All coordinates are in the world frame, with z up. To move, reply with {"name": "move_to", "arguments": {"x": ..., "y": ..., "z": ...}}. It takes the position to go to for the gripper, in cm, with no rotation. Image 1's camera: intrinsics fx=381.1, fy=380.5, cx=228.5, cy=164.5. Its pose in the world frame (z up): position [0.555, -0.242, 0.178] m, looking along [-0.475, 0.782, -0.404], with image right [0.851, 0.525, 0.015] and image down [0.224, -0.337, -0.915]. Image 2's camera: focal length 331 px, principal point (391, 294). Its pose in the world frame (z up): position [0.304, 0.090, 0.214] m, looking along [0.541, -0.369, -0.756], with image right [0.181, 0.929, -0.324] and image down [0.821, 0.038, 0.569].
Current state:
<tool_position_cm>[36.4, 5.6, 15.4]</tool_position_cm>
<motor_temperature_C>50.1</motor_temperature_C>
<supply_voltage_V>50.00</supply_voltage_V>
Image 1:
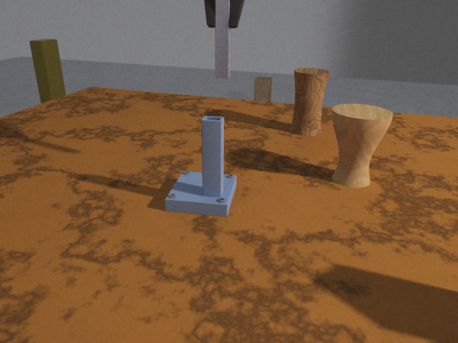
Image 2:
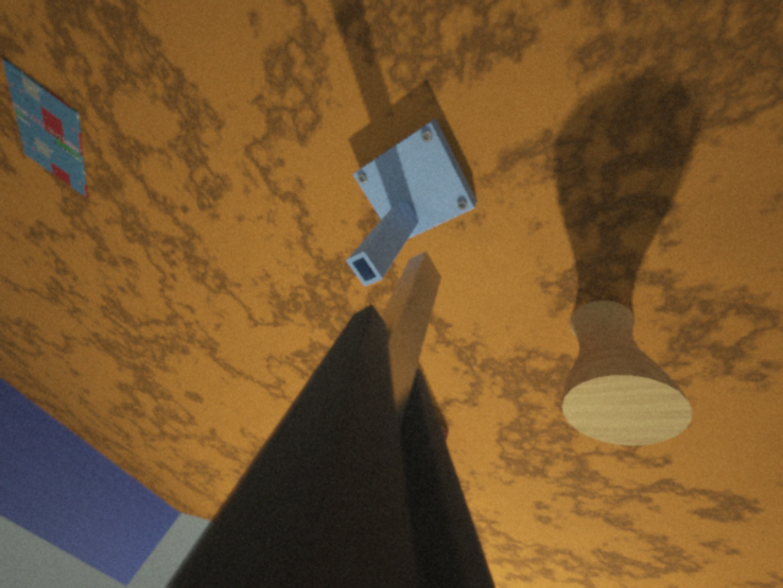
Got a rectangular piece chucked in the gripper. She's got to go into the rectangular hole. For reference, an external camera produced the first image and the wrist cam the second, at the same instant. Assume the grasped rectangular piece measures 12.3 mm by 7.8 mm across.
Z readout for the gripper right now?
15.4 cm
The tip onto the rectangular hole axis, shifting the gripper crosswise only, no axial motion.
{"name": "move_to", "arguments": {"x": 38.1, "y": 1.5, "z": 15.4}}
